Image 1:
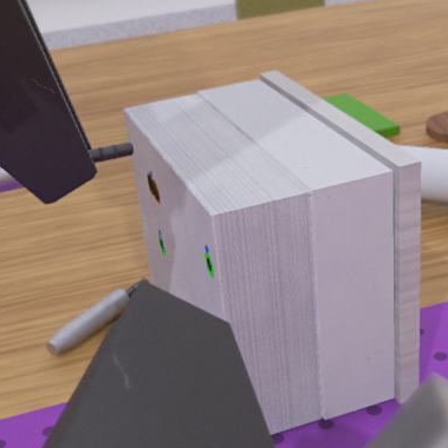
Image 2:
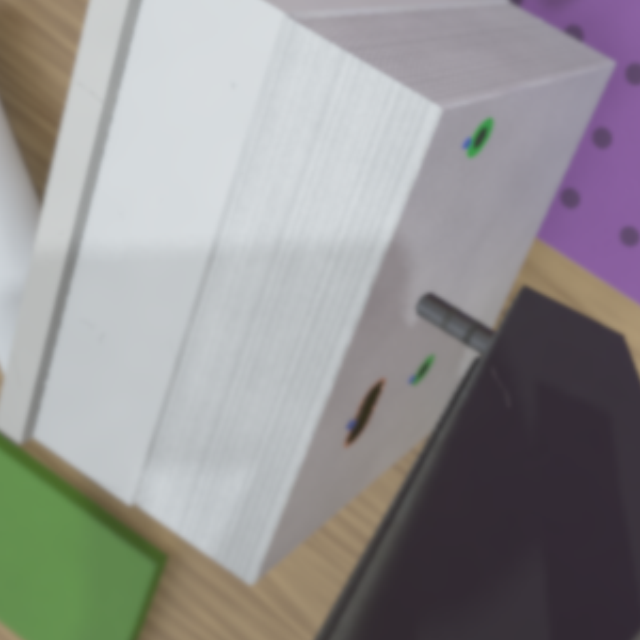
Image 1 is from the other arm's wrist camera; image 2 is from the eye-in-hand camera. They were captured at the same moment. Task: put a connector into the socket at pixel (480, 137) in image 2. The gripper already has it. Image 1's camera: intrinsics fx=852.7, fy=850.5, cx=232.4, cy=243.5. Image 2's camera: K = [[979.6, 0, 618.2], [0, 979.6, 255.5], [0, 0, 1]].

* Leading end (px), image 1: (132, 148)
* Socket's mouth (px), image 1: (209, 264)
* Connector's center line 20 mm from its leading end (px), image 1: (54, 164)
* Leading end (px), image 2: (421, 301)
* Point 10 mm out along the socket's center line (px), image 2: (533, 169)
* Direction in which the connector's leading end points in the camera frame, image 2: [-0.85, -0.50, 0.17]
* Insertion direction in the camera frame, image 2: [-0.85, -0.51, 0.15]
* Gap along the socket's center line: 13 mm
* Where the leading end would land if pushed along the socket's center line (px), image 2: (338, 249)
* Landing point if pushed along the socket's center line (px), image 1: (182, 137)
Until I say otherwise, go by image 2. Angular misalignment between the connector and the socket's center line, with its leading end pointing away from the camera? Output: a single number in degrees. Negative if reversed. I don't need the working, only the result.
1
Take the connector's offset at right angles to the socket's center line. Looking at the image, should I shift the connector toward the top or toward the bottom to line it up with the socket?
Shift it toward the top of the image.
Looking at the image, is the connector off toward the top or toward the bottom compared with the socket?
It's off toward the bottom of the image.
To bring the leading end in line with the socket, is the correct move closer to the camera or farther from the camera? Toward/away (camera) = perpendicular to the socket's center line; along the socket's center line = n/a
Farther
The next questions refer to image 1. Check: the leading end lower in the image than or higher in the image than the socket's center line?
Higher
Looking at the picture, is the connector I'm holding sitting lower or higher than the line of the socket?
higher
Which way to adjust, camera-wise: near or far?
Far.
